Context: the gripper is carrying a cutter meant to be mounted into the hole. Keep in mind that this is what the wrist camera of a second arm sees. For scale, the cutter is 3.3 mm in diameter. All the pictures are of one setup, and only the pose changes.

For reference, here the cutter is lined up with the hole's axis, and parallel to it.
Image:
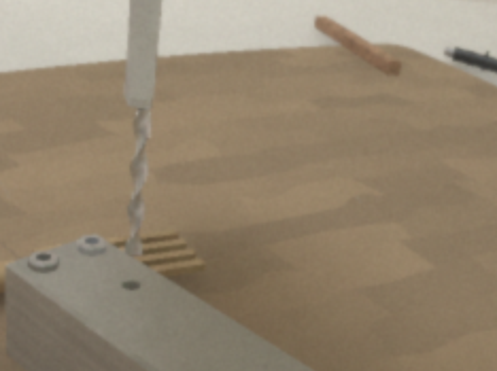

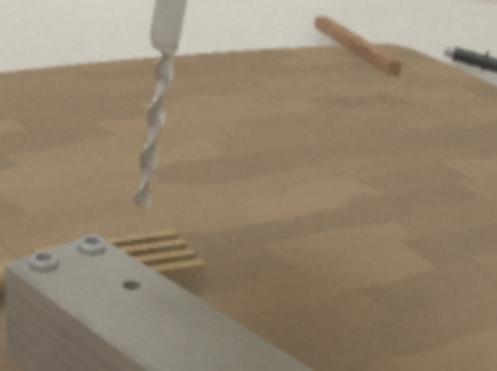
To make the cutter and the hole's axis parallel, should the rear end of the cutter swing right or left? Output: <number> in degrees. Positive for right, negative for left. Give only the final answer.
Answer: -4.7

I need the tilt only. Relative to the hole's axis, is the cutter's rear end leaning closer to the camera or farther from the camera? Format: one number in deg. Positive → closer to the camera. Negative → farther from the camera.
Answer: 2.9

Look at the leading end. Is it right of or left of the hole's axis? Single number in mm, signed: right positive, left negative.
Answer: 1
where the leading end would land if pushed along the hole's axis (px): [134, 293]
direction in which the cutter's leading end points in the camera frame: [-0.15, 0.81, 0.57]

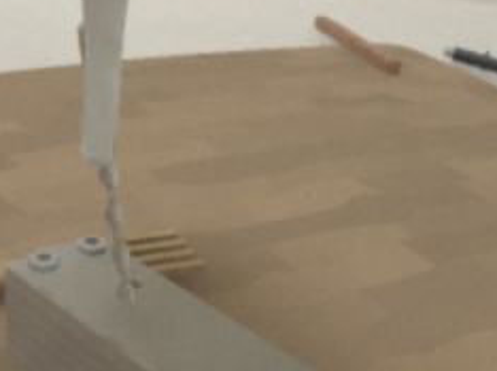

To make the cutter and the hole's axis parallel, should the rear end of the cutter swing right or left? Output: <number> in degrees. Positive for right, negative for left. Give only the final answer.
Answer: 9.5

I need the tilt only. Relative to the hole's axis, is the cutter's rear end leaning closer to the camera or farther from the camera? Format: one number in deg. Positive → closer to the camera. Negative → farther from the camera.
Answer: 6.2

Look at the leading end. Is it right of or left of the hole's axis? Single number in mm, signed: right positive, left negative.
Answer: -1
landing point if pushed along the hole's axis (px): [125, 306]
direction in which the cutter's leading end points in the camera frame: [0.10, 0.78, 0.62]

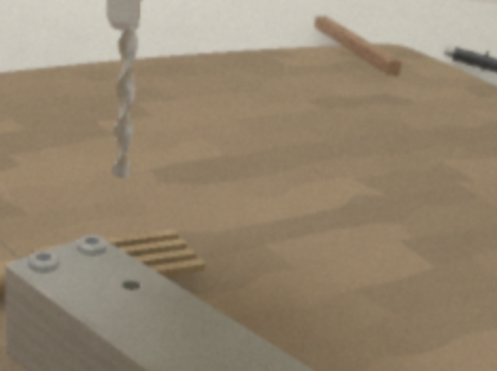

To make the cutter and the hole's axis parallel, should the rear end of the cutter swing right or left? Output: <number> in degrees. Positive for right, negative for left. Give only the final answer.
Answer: 0.4

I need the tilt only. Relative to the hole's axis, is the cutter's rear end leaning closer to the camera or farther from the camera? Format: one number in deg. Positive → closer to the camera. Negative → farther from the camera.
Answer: 10.2

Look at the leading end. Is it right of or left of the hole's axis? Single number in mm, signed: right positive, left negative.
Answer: -3
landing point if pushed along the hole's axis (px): [114, 285]
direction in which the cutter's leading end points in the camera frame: [-0.06, 0.74, 0.67]

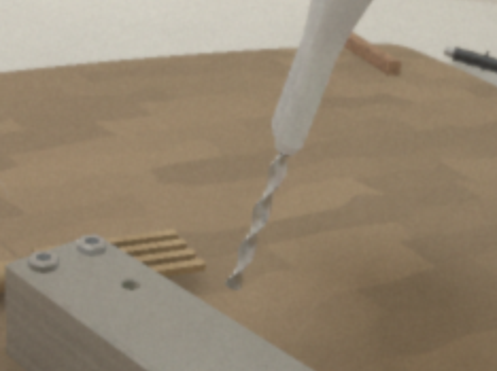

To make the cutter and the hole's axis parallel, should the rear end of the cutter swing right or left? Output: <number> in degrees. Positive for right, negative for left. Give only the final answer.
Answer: -11.6

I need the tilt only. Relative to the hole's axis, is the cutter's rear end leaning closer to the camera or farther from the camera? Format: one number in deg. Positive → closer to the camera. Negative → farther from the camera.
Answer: 0.8

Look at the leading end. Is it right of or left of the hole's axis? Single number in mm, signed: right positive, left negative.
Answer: 19
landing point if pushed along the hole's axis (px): [231, 296]
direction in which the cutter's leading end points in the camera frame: [-0.27, 0.80, 0.54]

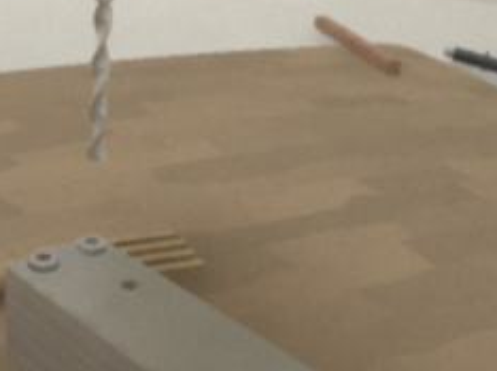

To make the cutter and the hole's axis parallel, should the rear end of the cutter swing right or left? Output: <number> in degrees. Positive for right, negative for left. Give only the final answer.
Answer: -0.1

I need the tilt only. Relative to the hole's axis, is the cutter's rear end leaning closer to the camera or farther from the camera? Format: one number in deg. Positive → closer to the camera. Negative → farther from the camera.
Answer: 0.1

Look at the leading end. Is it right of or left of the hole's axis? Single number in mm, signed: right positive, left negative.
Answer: -8
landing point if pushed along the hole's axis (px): [90, 281]
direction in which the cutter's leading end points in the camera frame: [-0.07, 0.84, 0.53]

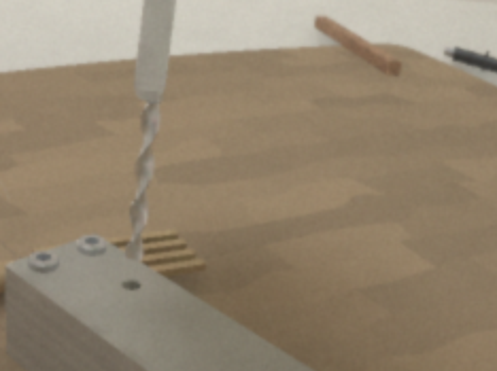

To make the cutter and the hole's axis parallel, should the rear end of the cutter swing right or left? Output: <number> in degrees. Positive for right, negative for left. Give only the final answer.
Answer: -2.6

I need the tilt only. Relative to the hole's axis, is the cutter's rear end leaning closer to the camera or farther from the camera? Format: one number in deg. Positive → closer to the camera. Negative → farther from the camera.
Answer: -1.3
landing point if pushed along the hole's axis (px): [129, 310]
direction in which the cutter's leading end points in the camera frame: [-0.12, 0.85, 0.51]

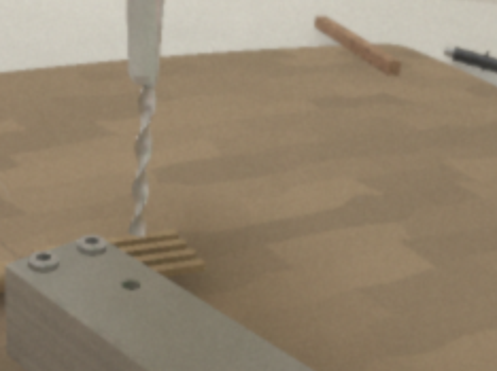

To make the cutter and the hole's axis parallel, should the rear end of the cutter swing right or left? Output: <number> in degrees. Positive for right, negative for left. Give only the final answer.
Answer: -0.2

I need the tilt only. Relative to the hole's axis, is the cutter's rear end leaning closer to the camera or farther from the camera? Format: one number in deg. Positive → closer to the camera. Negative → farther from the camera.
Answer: -3.6

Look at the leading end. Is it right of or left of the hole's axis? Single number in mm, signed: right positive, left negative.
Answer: 0
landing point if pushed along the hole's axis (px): [133, 277]
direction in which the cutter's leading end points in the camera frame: [-0.07, 0.88, 0.48]
